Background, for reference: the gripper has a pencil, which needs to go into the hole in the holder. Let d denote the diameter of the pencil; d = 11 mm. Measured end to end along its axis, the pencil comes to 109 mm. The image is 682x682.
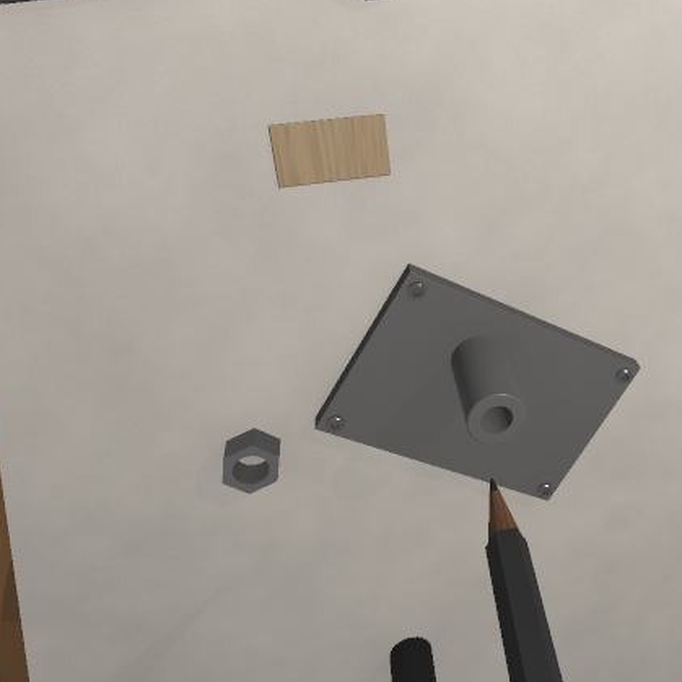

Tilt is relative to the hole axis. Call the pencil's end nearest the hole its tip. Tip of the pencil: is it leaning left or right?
Right.
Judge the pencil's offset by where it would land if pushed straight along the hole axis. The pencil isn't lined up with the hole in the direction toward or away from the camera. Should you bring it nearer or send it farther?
Farther
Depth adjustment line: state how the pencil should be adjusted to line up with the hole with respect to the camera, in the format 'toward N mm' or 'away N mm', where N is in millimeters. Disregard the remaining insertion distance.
away 10.2 mm
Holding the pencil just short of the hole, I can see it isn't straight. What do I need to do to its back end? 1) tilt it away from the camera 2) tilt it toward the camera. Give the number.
1
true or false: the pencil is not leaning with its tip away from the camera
false
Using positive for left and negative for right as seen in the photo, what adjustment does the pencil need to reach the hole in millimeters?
-6.8 mm
